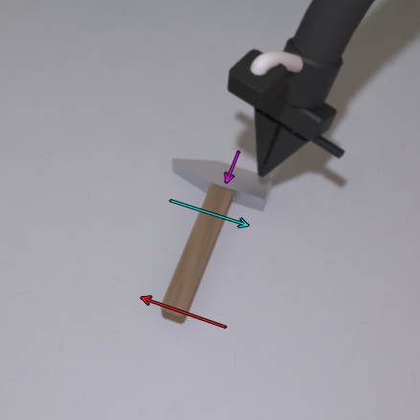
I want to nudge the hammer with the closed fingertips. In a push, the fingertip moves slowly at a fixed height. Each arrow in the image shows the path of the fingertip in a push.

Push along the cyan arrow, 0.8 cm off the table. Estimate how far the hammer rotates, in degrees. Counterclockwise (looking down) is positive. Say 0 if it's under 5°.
59
